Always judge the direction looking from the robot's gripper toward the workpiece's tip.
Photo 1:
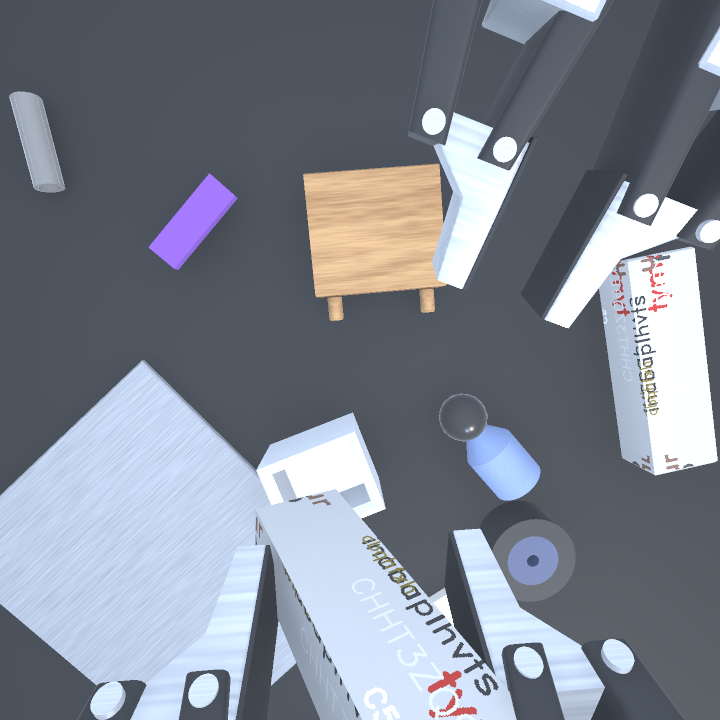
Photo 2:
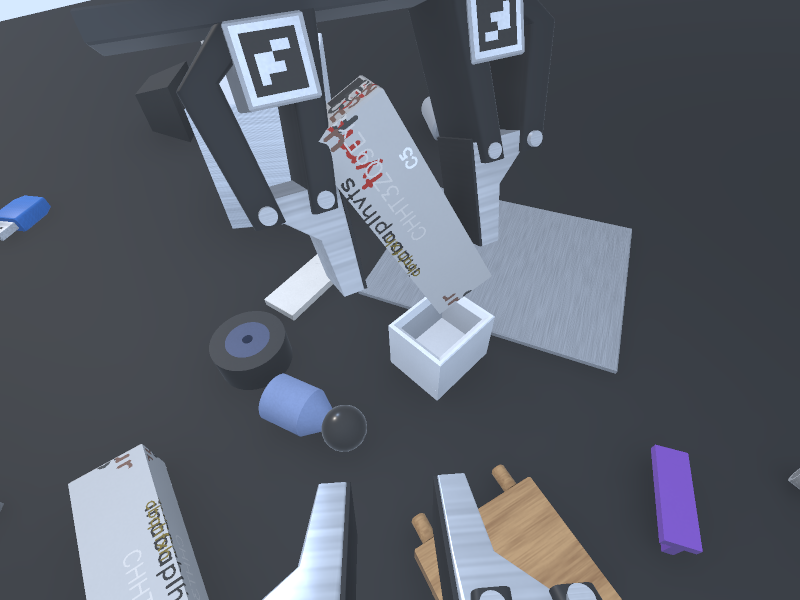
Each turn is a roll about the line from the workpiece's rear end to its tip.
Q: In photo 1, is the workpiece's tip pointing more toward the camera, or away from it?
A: Away

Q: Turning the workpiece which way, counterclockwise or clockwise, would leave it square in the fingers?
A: Counterclockwise
